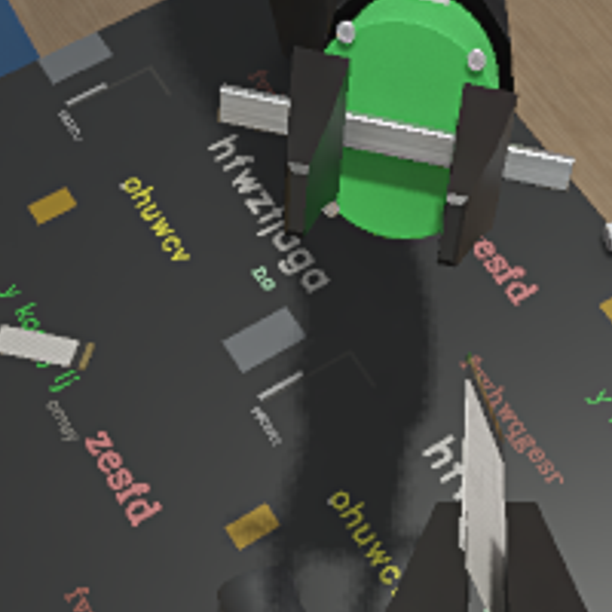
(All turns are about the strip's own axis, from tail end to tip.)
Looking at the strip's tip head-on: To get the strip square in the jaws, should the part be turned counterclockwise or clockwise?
Counterclockwise
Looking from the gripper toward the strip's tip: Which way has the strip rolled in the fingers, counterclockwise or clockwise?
Counterclockwise
